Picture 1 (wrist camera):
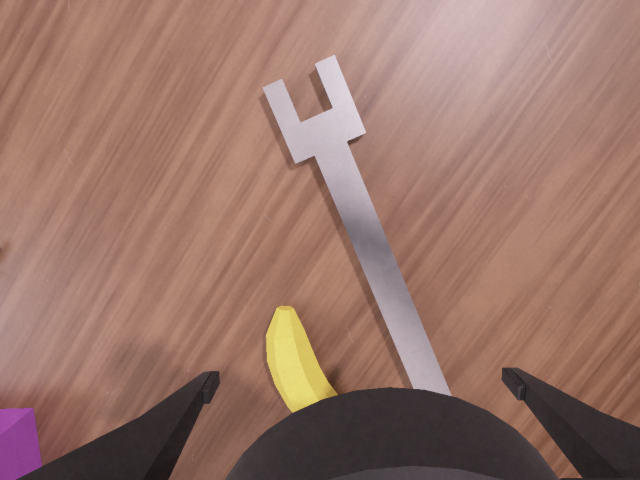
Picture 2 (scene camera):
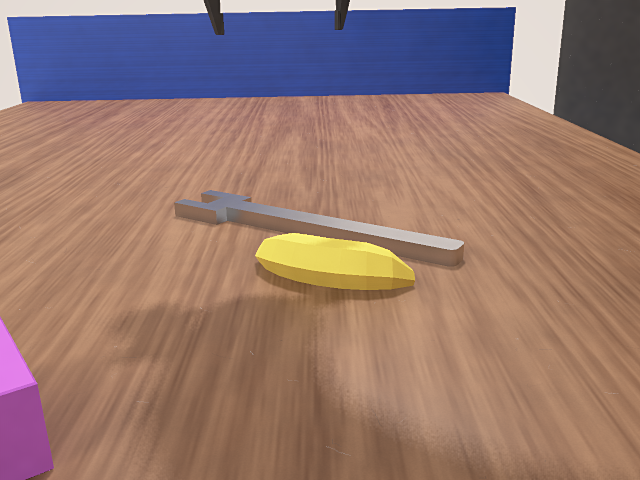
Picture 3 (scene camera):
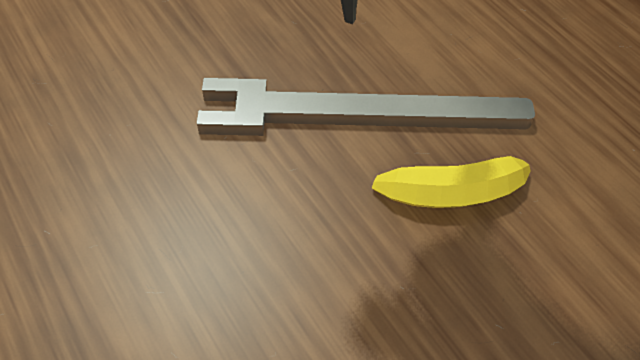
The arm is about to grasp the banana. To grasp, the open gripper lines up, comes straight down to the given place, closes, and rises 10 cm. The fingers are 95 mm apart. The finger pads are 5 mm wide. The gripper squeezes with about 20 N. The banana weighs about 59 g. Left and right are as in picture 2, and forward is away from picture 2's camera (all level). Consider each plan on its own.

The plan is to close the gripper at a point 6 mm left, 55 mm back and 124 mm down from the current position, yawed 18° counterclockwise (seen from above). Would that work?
No.

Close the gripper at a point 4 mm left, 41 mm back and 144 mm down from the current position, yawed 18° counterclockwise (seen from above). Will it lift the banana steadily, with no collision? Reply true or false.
false

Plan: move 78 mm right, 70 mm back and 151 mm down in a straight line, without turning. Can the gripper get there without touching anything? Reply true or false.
false
